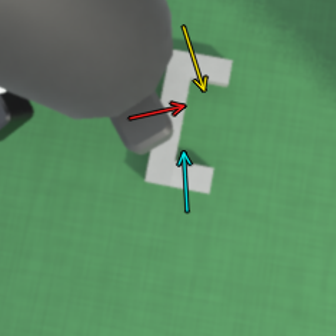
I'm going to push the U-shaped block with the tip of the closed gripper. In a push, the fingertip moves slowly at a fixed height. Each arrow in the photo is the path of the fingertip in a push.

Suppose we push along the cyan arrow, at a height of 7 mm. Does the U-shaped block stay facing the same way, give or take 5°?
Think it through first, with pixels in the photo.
The push goes from (187, 211) to (183, 152).
In the photo, it goes mostly up.
The center of mass is at (181, 119).
The push's line passes through the center of mass.
Pushing up, through the center of mass, slides it with almost no turn.
Answer: Yes
